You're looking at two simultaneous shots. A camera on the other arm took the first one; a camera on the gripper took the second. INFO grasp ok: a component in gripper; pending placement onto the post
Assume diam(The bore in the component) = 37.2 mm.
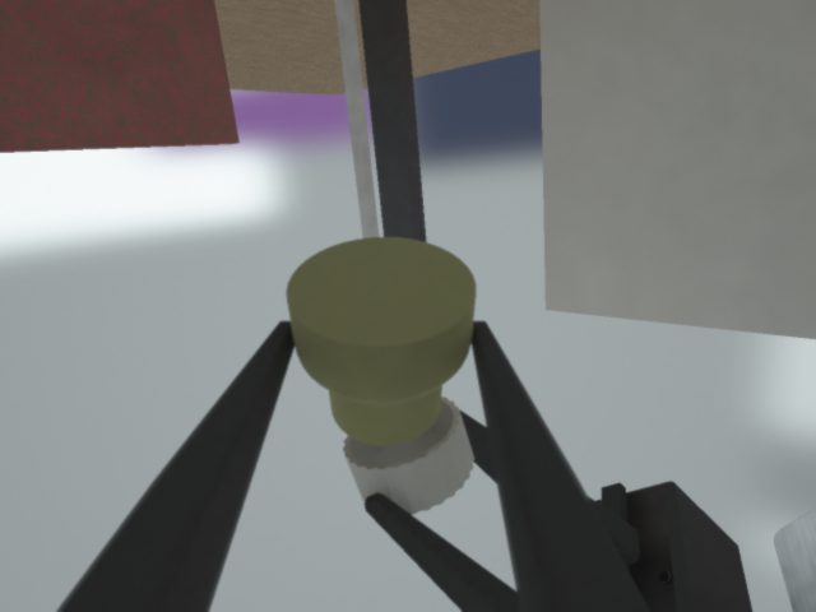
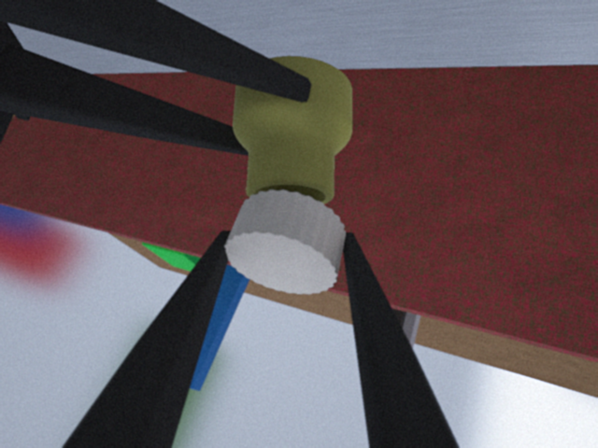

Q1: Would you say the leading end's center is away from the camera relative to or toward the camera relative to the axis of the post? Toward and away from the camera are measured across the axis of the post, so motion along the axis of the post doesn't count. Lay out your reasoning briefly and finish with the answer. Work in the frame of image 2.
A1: Image 2: leading end at [292, 226], post at [290, 196]
Image 1: leading end at [401, 428], post at [386, 401]
Let g be the gap along the axis, d the offset away from image 2's camera, and s the offset to the right in image 2
s ≈ 1.4 mm
In image 2 it looks 11.4 mm out along the axis: 0.95 g + 0.3 d = 11.4
In image 1 it looks 4.6 mm across the axis (right is positive): -0.95 d + 0.31 s = 4.6
Solving: g = 13.4 mm, d = -4.4 mm
=> Toward

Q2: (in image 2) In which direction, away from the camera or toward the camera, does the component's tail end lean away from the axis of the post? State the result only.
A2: Toward
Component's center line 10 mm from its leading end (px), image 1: [409, 452]
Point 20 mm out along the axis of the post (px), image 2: [288, 245]
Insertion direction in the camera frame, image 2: [0.03, -0.97, 0.23]
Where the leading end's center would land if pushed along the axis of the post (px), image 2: [293, 193]
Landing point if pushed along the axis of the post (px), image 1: [400, 401]

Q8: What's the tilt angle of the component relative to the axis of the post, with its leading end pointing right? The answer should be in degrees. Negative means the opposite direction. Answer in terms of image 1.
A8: -16

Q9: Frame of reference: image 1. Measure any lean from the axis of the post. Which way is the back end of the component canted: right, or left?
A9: It's canted right.
